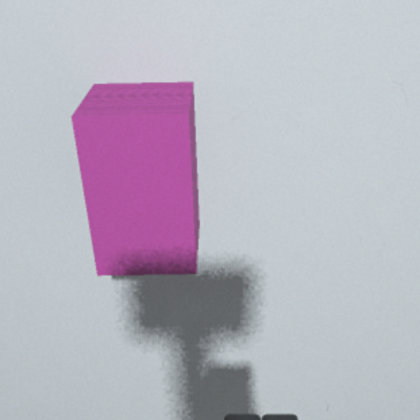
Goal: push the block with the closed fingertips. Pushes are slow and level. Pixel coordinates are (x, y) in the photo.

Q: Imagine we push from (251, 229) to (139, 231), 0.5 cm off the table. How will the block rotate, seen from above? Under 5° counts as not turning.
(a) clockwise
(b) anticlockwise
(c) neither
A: a
